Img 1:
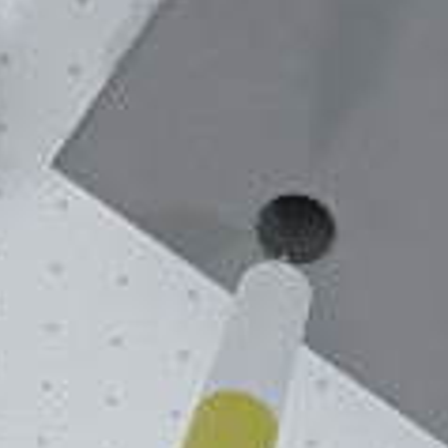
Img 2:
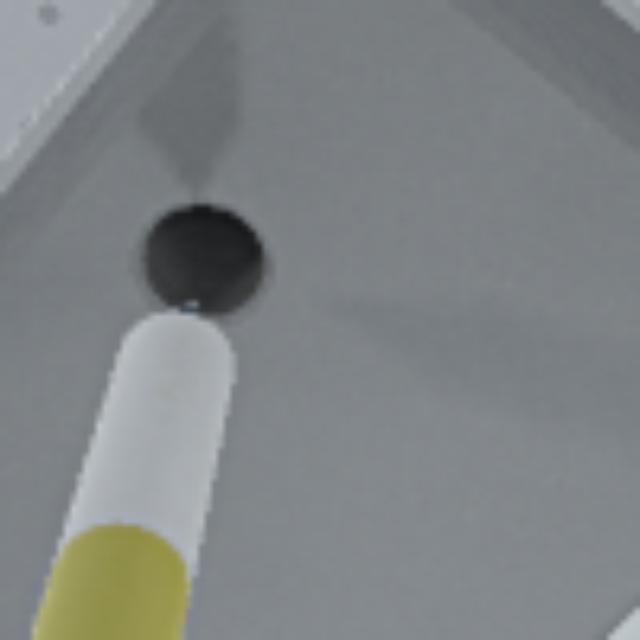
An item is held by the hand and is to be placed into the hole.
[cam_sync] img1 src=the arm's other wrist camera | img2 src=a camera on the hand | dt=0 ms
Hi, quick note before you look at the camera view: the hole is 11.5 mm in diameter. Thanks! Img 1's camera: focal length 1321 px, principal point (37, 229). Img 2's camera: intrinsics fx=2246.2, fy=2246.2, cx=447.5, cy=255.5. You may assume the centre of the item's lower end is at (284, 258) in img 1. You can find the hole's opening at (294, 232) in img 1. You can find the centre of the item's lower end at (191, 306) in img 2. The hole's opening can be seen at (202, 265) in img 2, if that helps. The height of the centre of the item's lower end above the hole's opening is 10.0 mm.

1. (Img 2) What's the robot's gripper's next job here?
It's lined up and straight, so push it straight in.
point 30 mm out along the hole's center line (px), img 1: (268, 320)
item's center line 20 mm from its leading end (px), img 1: (266, 320)
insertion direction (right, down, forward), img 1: [0.28, -0.38, 0.88]
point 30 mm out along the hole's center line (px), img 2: (165, 411)
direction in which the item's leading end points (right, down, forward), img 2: [0.00, -0.39, 0.92]
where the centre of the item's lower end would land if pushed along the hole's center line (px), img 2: (202, 262)
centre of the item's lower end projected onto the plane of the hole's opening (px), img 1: (292, 232)
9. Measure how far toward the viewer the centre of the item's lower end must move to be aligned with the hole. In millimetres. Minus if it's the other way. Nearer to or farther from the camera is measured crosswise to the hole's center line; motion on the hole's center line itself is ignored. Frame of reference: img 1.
0.1
